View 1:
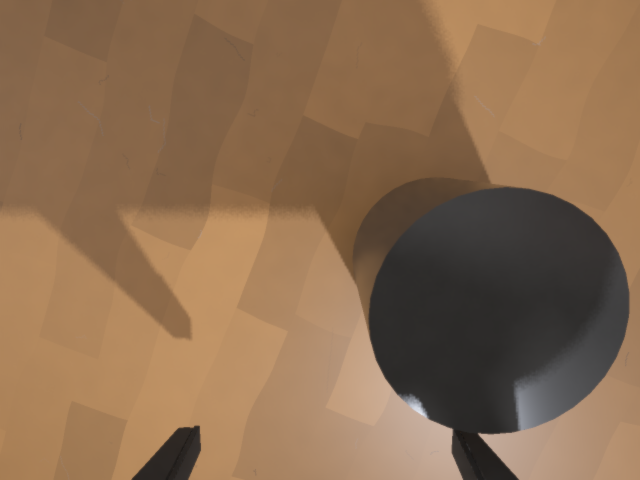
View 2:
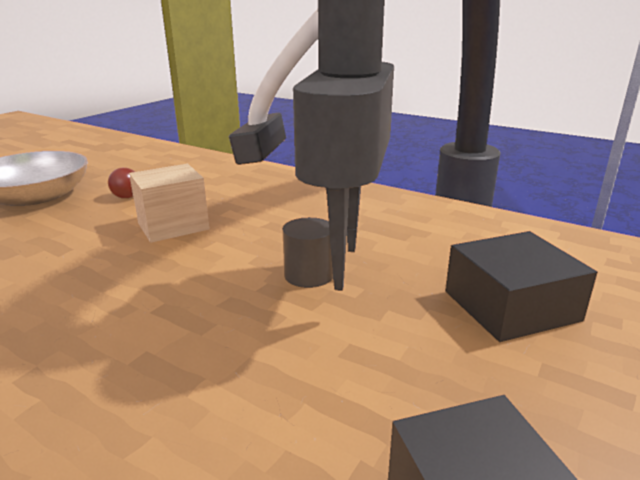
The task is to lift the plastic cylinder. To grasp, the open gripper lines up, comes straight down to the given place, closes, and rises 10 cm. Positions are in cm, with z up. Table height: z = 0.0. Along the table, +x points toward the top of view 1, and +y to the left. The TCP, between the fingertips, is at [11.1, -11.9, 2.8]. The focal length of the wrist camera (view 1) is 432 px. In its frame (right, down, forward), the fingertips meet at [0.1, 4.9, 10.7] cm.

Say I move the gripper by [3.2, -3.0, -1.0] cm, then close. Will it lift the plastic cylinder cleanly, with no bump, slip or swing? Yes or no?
Yes

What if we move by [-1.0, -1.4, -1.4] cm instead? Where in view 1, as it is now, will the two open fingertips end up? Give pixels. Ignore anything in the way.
[265, 440] and [485, 442]

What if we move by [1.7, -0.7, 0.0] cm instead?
[225, 372] and [484, 373]

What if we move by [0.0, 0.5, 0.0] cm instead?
[179, 437] and [429, 439]

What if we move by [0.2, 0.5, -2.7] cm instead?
[209, 377] and [409, 378]
